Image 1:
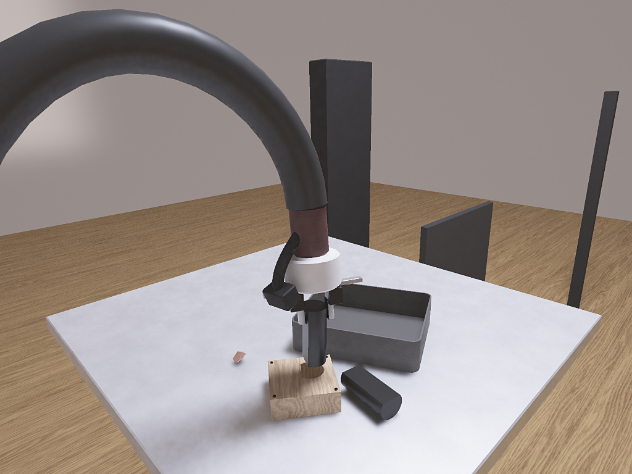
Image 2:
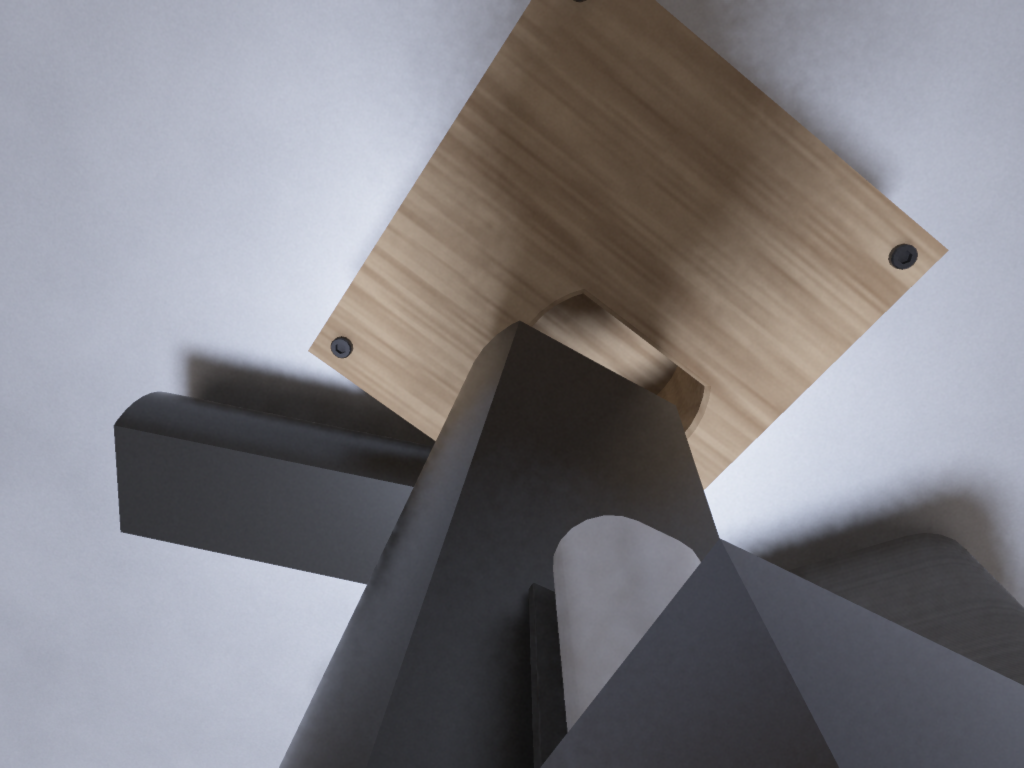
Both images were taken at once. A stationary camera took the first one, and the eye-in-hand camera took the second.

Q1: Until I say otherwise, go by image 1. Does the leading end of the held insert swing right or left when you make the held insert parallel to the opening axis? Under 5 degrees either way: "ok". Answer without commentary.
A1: ok
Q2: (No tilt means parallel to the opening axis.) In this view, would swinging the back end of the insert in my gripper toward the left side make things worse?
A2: No
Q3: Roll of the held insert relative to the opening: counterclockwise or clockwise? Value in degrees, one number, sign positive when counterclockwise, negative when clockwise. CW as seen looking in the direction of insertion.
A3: +8
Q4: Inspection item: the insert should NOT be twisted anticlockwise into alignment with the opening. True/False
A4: True
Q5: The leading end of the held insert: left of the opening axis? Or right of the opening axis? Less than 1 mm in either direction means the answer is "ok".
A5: Right
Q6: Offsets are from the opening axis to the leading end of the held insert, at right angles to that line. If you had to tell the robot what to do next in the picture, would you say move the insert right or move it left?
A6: I'd say move it left.
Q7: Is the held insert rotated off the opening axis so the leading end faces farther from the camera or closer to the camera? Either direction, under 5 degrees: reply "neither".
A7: neither
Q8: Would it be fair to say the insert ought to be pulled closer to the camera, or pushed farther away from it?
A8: pushed
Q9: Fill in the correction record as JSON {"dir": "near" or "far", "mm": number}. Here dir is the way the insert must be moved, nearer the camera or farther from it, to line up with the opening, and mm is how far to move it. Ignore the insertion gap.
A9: {"dir": "far", "mm": 7.1}
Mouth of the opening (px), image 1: (309, 369)
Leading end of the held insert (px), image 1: (312, 359)
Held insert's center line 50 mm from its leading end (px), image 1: (312, 326)
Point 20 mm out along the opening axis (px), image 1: (309, 356)
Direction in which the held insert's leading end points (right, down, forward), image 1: [-0.01, 0.96, 0.28]
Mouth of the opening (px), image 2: (607, 384)
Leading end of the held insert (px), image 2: (567, 412)
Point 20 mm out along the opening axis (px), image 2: (612, 425)
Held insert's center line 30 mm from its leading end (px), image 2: (561, 513)
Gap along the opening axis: 20.0 mm
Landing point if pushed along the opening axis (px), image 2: (569, 374)
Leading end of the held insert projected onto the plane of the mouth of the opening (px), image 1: (312, 372)
